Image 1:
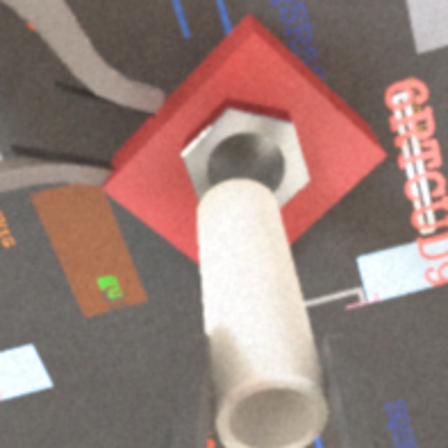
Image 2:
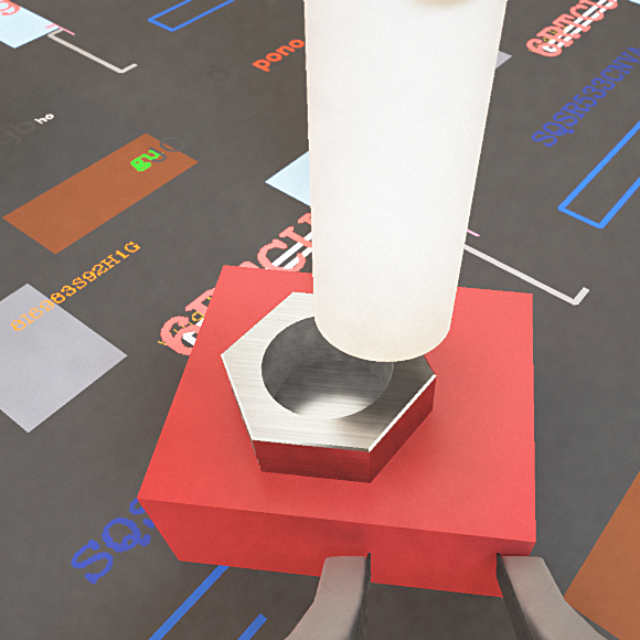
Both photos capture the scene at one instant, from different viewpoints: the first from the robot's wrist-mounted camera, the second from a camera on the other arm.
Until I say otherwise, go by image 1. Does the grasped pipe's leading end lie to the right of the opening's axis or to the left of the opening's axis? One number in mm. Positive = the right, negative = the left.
-4

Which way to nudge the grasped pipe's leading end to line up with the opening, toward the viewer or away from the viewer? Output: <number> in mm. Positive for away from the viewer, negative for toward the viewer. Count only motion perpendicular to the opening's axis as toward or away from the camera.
-11

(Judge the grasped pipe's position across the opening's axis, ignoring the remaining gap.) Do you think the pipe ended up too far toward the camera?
No

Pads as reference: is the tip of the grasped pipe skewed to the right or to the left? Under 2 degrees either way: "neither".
left

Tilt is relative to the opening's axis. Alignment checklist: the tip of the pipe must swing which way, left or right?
right

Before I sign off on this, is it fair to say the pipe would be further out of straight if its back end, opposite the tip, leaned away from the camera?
Yes
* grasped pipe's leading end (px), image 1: (237,214)
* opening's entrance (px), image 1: (246,168)
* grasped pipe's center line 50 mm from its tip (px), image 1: (257,328)
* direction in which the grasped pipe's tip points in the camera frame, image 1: [-0.11, -0.46, 0.88]
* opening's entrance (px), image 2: (327,363)
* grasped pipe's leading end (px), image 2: (383,313)
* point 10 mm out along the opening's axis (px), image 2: (323,329)
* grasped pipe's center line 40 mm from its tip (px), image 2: (398,92)
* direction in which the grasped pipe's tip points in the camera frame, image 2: [-0.07, 0.67, 0.74]
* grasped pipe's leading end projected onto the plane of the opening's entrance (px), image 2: (382,347)
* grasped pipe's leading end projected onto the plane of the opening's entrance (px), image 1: (236,199)

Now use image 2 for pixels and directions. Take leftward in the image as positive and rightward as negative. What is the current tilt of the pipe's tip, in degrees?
3°

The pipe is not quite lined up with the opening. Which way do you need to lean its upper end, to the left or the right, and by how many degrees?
To the left, 3°
